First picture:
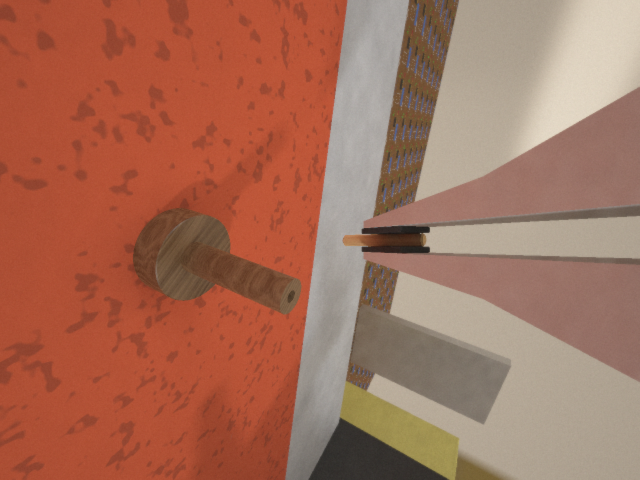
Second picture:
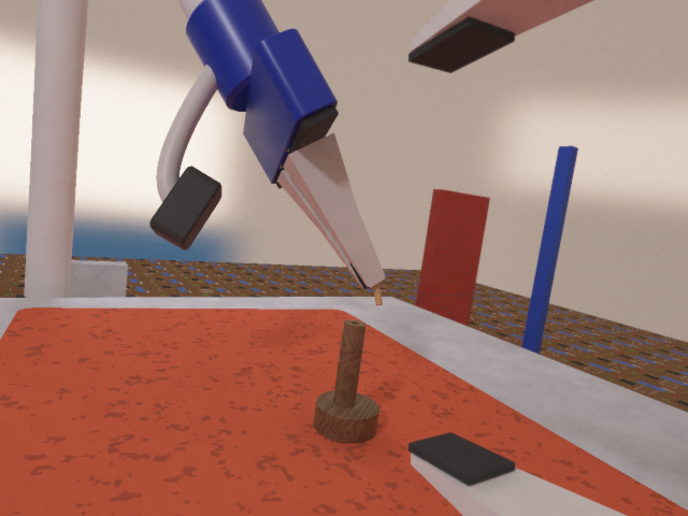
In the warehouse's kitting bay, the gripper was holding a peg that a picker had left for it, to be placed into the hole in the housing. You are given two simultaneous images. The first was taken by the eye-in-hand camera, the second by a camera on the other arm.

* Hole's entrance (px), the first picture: (291, 296)
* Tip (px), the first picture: (345, 240)
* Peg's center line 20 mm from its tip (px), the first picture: (387, 240)
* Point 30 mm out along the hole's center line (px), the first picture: (364, 326)
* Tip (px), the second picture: (379, 305)
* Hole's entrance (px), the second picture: (355, 322)
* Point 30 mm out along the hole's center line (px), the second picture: (361, 276)
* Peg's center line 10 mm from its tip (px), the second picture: (377, 291)
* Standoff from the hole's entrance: 7.0 mm
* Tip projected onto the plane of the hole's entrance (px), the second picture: (378, 315)
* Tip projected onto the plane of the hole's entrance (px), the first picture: (330, 236)
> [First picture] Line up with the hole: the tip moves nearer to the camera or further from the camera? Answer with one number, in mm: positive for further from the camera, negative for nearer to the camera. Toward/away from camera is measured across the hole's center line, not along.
-17.8
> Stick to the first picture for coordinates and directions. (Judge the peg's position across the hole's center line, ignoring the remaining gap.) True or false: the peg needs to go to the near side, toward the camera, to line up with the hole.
True
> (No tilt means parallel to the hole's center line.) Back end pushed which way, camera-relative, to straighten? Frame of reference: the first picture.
Away from the camera.
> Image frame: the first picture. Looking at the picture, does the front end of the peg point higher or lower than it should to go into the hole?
lower
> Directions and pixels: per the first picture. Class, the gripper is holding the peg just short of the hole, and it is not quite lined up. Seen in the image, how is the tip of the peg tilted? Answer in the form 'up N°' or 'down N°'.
down 12°
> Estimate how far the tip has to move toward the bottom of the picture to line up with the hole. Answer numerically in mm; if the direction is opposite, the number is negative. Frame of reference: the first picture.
28.7
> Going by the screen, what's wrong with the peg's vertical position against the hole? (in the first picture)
It's high
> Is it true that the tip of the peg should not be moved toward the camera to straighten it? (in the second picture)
Yes
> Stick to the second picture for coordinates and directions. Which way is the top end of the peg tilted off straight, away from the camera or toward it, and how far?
Away from the camera, 10 degrees
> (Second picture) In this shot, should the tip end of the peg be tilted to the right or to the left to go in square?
It should be tilted to the left.
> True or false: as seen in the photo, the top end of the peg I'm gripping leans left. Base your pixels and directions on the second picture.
True
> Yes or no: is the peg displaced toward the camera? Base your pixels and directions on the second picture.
No
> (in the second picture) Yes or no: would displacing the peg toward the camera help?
Yes
